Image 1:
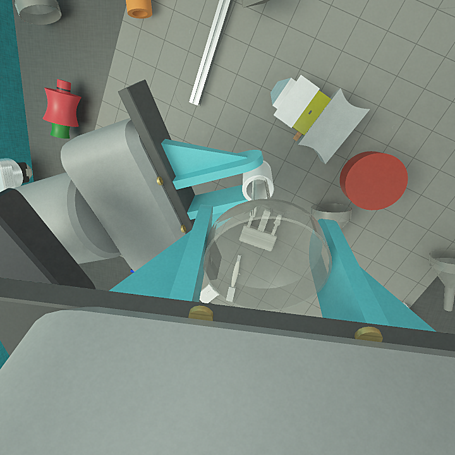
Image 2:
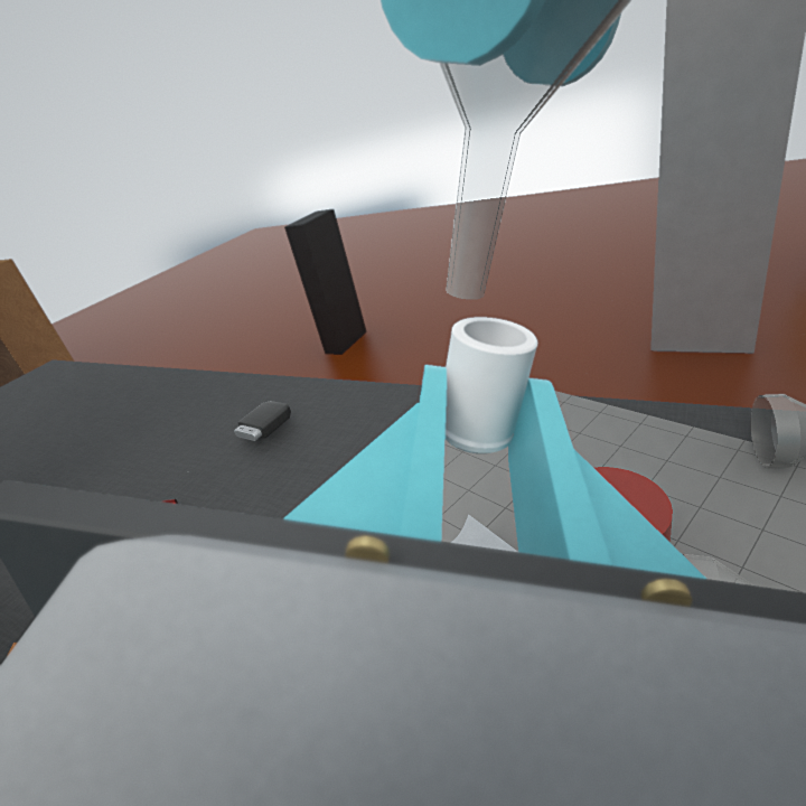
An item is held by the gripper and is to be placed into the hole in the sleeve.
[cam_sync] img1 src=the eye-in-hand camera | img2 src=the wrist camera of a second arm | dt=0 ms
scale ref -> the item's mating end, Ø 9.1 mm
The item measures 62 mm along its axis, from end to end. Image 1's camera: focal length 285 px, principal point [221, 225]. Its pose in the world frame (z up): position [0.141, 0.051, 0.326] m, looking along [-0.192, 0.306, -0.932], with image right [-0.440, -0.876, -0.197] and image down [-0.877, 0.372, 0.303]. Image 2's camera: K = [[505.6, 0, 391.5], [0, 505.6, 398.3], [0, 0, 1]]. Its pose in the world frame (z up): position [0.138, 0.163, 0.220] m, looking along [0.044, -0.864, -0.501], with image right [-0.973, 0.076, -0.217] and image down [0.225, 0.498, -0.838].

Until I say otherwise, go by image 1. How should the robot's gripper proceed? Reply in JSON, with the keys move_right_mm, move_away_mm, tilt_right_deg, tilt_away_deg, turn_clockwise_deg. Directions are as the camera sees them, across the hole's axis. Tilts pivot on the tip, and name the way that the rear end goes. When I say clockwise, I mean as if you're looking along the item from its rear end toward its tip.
{"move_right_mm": -1.2, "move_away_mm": 7.2, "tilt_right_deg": 0, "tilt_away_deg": 0, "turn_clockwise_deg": 0}
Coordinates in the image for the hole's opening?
[258, 190]
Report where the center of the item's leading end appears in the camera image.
[260, 182]
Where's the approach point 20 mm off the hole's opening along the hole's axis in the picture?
[259, 210]
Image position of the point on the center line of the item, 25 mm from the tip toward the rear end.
[261, 209]
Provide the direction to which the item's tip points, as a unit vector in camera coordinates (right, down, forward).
[0.08, -0.56, 0.82]
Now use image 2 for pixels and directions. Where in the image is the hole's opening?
[495, 333]
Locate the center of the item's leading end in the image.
[464, 292]
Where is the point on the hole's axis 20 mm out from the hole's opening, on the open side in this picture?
[517, 227]
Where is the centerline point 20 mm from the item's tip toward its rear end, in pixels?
[484, 180]
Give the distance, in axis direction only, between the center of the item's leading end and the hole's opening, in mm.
6.4 mm
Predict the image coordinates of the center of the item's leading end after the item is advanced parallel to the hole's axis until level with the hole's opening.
[459, 323]
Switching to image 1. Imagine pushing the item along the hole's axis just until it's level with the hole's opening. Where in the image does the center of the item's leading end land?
[259, 177]
